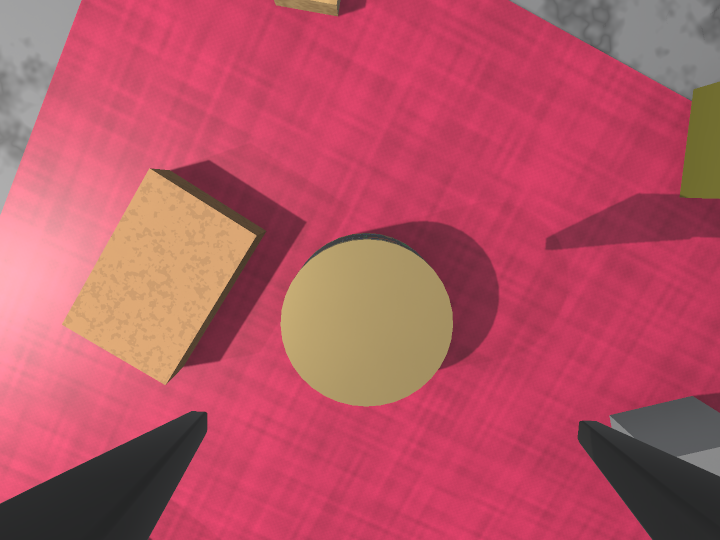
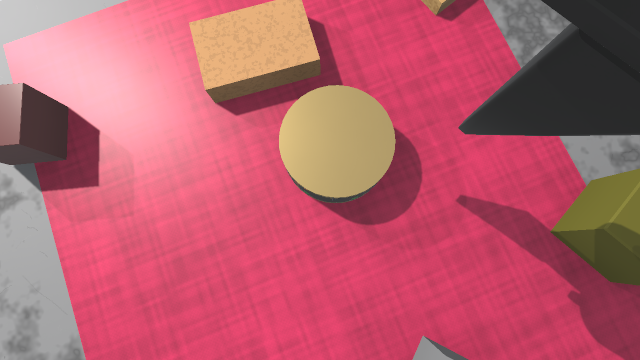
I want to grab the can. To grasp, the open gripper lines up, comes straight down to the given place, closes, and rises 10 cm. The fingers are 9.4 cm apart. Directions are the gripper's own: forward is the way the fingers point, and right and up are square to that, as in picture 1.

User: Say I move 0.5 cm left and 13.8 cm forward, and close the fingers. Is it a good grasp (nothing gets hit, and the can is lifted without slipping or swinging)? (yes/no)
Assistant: yes
